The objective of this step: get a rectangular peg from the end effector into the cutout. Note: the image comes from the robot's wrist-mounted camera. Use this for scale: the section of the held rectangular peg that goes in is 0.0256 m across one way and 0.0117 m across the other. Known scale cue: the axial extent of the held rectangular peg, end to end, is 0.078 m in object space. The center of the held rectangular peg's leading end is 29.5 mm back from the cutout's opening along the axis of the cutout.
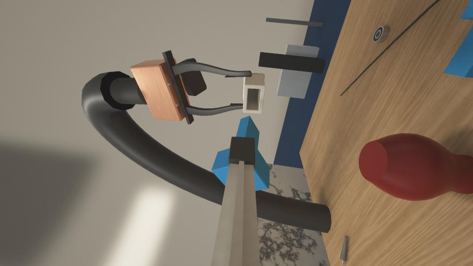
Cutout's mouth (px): [253, 100]
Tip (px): [250, 125]
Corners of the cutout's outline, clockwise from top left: [248, 88], [260, 89], [258, 110], [246, 109]
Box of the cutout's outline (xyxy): [246, 88, 260, 110]
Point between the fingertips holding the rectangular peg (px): [241, 165]
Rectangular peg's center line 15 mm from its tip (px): [248, 133]
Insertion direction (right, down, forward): [0.07, -0.62, 0.78]
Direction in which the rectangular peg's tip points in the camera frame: [0.17, -0.61, 0.77]
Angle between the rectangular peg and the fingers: 6°
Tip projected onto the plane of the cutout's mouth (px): [250, 112]

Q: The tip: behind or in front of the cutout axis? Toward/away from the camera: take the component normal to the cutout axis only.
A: Behind

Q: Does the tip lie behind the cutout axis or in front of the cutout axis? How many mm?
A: Behind, 17.7 mm

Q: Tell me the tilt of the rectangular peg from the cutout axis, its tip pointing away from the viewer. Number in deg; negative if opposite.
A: 0

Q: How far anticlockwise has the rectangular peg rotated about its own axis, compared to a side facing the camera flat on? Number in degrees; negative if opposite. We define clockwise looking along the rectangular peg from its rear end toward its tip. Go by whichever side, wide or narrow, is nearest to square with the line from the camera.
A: 36

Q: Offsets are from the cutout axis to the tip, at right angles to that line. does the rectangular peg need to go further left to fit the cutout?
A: no

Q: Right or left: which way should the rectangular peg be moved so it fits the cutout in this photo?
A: right

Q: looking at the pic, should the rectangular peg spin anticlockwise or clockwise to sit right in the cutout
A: clockwise

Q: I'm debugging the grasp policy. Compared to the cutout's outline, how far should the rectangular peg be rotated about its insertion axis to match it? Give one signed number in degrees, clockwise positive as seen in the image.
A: 31°

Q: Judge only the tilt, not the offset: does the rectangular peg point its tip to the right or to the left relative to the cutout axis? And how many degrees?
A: Right, 6°

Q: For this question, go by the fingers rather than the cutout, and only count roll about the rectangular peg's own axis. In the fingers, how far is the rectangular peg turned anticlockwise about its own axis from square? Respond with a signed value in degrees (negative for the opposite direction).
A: 31
